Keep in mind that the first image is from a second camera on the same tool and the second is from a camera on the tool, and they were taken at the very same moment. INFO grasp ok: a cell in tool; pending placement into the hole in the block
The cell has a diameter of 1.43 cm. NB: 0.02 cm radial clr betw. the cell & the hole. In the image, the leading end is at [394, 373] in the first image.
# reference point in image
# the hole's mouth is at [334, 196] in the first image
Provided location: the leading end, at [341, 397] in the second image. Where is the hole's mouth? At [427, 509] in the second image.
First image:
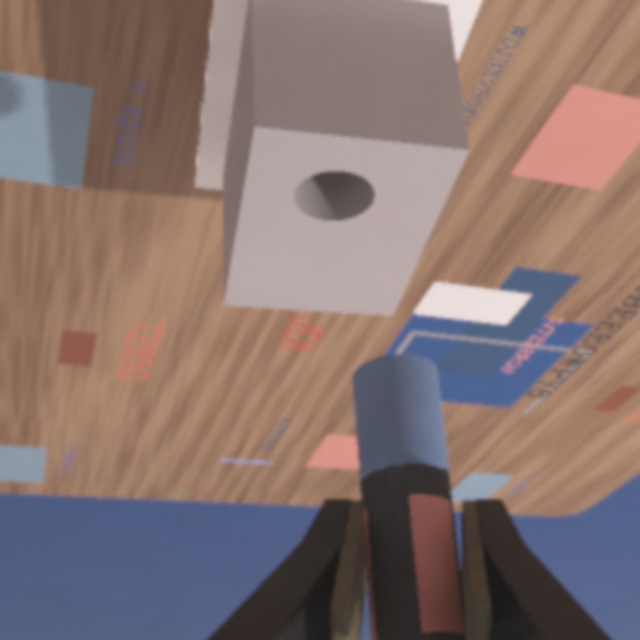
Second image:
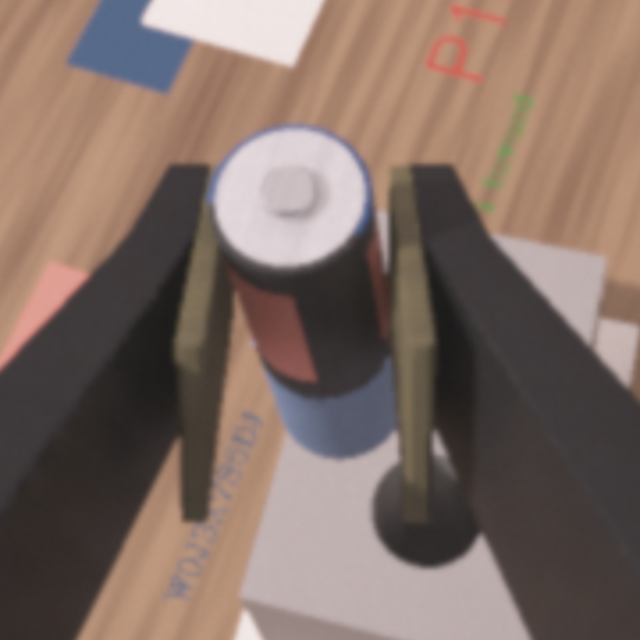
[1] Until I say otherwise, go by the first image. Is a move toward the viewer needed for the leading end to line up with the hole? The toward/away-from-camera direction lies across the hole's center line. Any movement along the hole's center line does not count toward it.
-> yes
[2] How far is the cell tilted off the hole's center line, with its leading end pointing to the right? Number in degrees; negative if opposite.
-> 0
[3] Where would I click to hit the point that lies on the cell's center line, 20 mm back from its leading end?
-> [405, 484]
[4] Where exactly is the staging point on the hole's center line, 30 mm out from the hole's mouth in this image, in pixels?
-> [343, 340]
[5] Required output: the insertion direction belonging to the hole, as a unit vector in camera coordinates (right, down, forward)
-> [-0.09, -0.89, 0.45]
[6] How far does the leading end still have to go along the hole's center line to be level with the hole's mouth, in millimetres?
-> 36.0 mm
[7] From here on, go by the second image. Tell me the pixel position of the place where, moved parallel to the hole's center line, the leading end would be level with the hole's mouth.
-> [365, 497]
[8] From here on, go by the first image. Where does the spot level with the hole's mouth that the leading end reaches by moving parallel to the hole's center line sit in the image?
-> [379, 199]
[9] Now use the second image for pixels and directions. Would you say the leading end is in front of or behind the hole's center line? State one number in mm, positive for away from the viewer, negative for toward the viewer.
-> 3.1
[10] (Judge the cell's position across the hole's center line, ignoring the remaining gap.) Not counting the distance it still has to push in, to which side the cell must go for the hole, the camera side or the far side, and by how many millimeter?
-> To the camera side, 3.1 mm.
